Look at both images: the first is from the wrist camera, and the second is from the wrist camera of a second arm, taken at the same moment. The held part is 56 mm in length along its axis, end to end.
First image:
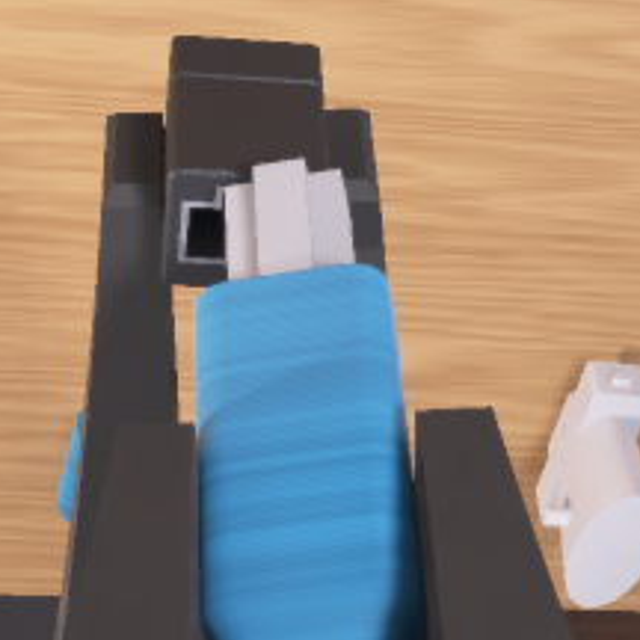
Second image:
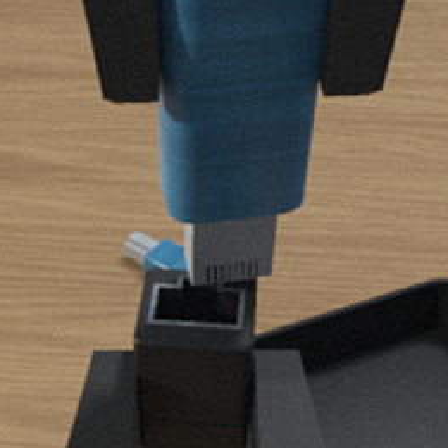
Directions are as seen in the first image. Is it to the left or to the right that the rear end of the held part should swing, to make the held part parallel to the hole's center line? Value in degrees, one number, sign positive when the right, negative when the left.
-1
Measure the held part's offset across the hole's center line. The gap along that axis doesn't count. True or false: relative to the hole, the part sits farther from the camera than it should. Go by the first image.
False
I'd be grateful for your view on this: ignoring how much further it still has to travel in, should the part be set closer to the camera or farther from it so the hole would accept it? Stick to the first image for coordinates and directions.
farther
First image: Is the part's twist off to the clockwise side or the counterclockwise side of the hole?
counterclockwise
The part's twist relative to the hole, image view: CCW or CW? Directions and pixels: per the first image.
CCW
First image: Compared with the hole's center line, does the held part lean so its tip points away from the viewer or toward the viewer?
Toward
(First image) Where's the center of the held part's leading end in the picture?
(287, 199)
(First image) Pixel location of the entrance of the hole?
(244, 235)
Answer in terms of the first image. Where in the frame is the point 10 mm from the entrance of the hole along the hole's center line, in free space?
(246, 301)
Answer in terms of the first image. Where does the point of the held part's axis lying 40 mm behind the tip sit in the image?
(310, 530)
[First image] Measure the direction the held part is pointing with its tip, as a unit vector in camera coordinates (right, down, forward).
[-0.05, -0.79, 0.61]
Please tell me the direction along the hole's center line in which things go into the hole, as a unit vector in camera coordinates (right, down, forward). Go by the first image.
[-0.04, -0.72, 0.69]
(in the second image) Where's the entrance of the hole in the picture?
(197, 306)
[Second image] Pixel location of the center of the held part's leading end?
(227, 265)
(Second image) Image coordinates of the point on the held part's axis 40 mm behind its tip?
(239, 30)
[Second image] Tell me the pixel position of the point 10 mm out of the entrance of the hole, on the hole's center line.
(196, 252)
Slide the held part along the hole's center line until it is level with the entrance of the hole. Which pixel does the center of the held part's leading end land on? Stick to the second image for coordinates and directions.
(227, 275)
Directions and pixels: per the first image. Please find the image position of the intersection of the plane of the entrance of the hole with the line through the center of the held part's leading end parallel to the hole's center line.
(287, 186)
